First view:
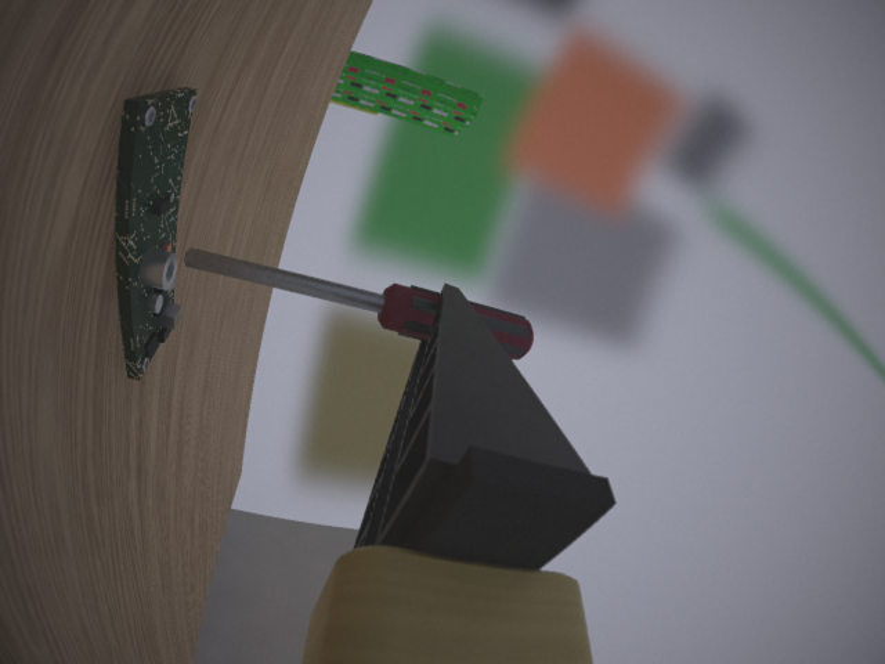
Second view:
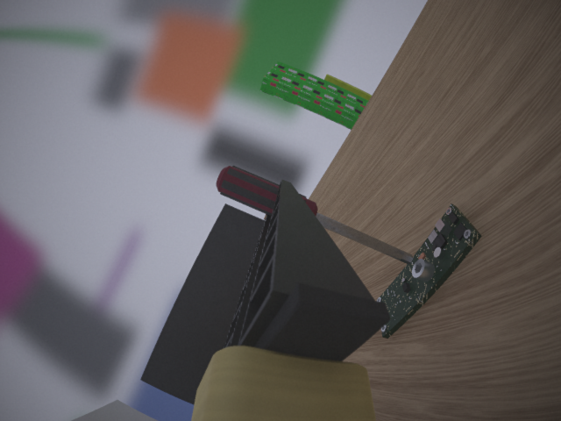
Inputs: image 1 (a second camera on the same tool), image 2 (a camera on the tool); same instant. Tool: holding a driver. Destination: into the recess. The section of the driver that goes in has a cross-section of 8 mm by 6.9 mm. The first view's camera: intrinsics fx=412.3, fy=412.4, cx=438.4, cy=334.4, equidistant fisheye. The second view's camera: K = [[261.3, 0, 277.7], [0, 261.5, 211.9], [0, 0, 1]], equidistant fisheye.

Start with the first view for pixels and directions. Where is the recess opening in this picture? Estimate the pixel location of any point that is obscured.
(170, 271)
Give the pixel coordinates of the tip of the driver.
(187, 256)
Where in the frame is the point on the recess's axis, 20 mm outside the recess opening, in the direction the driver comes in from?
(215, 282)
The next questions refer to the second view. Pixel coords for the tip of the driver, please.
(410, 259)
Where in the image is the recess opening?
(418, 268)
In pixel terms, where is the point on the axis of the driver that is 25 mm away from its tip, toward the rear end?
(385, 248)
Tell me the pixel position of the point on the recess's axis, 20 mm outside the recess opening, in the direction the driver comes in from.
(398, 259)
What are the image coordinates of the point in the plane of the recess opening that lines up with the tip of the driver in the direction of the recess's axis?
(413, 261)
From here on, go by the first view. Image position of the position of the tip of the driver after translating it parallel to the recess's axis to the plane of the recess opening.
(180, 255)
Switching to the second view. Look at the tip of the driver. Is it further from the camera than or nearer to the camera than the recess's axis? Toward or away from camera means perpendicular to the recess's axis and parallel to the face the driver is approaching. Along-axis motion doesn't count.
further
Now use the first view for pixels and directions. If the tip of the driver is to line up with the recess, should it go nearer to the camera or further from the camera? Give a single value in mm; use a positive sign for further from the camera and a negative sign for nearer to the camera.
-8
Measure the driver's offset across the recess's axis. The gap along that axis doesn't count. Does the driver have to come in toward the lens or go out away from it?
in
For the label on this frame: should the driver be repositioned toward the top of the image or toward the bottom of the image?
Bottom
